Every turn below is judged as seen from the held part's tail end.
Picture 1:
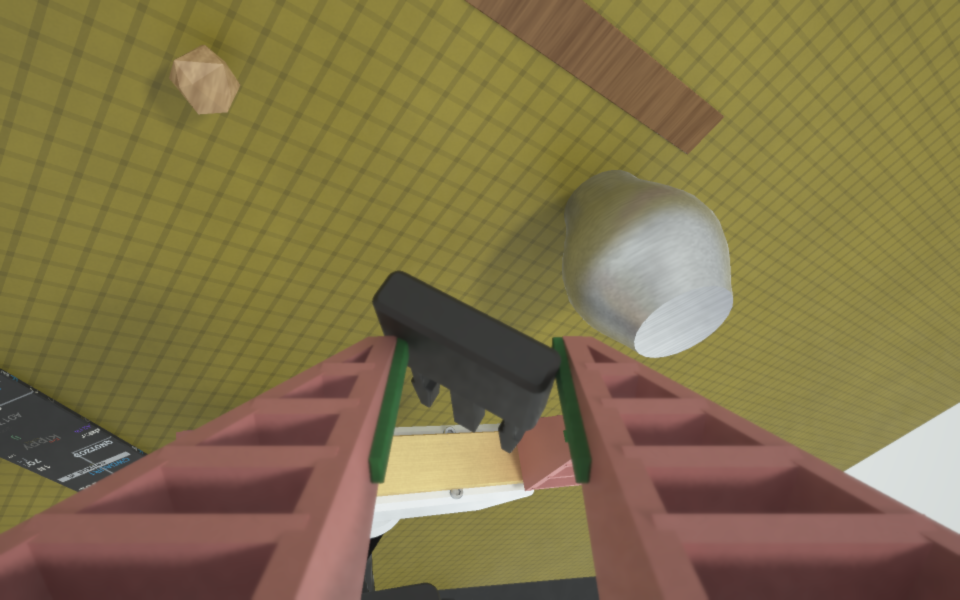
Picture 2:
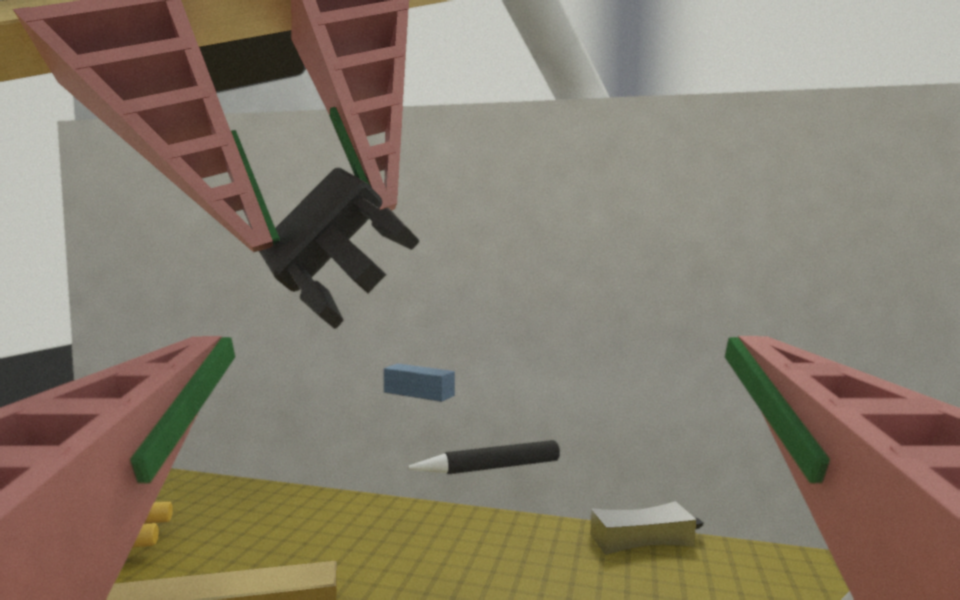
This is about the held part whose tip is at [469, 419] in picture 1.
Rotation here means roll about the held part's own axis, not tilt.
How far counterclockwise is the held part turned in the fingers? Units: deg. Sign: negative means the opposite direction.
-30
